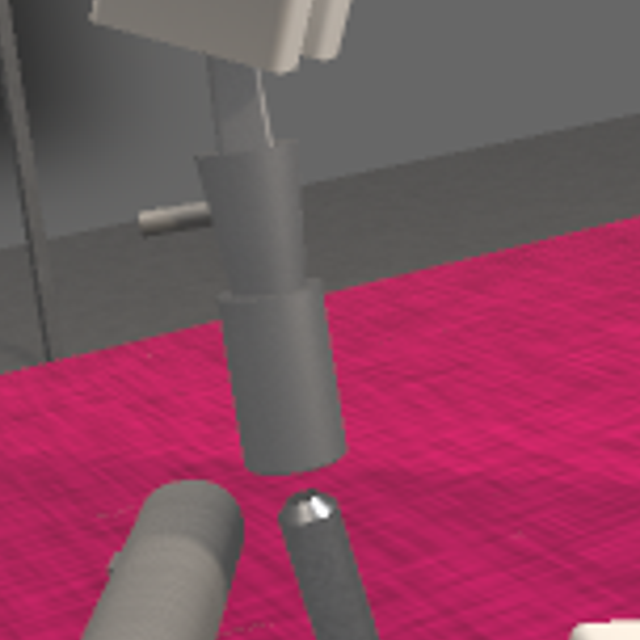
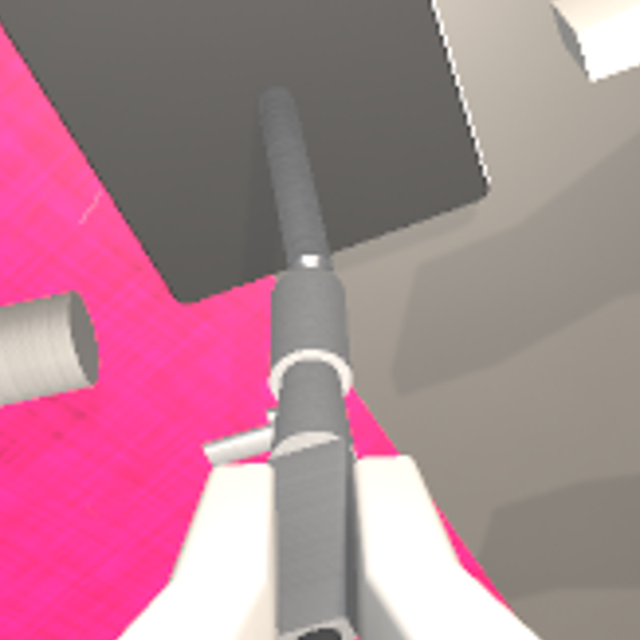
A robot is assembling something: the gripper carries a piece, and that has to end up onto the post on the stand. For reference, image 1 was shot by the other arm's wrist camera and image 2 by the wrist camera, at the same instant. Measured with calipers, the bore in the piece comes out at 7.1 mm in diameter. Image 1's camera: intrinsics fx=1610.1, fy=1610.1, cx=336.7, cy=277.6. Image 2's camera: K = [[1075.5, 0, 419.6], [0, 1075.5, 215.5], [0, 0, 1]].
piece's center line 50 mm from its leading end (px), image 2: [316, 576]
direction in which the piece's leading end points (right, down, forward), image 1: [0.15, 0.97, 0.17]
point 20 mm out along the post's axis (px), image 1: [248, 322]

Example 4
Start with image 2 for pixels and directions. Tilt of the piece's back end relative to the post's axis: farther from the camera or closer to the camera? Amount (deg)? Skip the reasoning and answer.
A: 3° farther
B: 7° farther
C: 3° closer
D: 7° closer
D

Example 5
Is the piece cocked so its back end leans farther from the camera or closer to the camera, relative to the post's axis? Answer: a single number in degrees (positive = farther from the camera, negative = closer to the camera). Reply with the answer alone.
-7

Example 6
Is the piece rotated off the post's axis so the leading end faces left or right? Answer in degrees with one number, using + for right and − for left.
6
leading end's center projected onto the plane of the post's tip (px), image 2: [304, 278]
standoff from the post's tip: 0.38 cm

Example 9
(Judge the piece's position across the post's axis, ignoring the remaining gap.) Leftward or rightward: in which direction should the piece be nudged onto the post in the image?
Rightward
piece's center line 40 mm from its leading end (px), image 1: [235, 82]
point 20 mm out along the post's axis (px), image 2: [333, 376]
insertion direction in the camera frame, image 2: [-0.22, -0.63, 0.75]
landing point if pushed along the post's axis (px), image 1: [306, 491]
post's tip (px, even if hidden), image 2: [312, 278]
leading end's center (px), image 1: [296, 459]
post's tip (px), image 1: [303, 496]
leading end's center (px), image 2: [308, 295]
